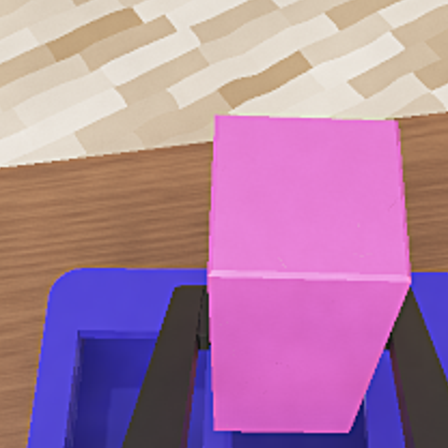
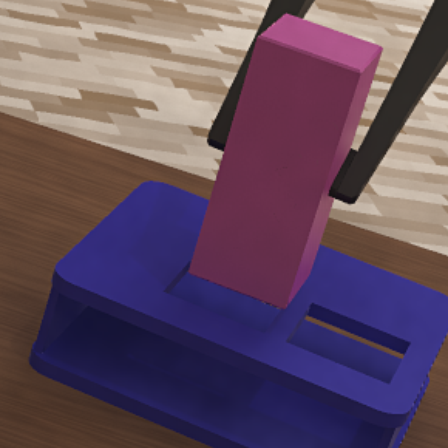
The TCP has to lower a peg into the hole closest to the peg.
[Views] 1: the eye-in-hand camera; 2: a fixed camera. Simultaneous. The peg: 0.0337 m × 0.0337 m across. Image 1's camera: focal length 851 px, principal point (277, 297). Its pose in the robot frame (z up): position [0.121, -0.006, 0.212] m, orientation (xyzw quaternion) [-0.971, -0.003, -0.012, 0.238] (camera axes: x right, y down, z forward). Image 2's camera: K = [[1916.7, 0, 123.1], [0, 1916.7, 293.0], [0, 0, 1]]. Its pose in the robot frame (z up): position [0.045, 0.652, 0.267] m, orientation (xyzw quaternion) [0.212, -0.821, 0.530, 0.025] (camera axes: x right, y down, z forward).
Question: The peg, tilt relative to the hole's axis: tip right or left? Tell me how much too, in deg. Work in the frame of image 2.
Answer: 1° right

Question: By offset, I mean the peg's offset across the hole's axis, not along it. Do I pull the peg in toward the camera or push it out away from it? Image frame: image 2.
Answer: Push it out away from the camera, 3.0 mm.

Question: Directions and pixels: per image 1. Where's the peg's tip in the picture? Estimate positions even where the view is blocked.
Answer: (281, 370)

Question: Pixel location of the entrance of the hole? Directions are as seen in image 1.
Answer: (299, 392)

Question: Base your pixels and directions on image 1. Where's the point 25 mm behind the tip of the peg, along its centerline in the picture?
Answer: (287, 331)

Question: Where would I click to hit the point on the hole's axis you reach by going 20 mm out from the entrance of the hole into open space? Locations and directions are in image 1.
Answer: (303, 363)

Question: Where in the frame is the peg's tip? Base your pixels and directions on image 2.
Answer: (249, 275)

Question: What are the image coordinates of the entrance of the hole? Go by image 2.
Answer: (228, 292)

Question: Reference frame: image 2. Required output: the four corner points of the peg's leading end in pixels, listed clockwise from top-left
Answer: (217, 243), (306, 276), (282, 309), (190, 274)

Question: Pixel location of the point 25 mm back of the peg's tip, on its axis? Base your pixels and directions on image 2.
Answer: (270, 208)

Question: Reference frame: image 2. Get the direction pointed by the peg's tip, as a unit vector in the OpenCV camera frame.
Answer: [-0.24, 0.87, 0.42]

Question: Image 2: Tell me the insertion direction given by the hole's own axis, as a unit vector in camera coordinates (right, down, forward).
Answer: [-0.27, 0.86, 0.44]

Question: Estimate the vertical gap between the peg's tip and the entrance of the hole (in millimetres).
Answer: 9.8

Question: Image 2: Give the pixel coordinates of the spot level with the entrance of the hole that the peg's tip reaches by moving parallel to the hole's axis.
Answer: (240, 301)

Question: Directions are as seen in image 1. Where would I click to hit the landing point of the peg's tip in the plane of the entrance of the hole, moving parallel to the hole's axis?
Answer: (280, 384)

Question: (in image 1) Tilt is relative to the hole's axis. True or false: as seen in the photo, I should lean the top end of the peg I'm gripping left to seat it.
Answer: True

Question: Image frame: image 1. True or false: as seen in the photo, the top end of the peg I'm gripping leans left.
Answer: False
